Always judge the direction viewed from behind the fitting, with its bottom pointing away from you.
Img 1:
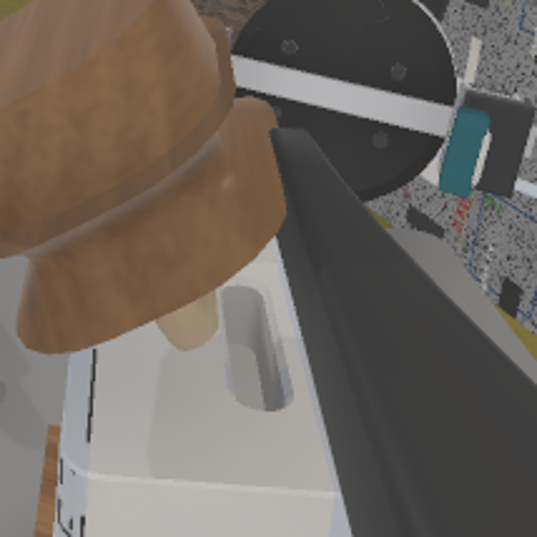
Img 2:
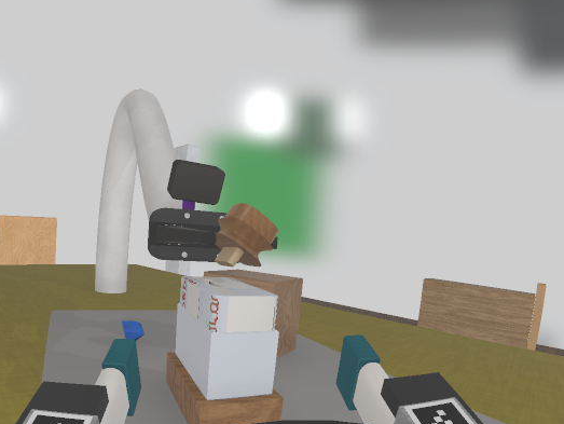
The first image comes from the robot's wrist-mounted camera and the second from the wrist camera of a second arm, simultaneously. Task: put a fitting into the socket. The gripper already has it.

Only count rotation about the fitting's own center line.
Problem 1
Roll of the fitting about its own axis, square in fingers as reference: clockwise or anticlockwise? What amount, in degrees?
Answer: clockwise, 1°
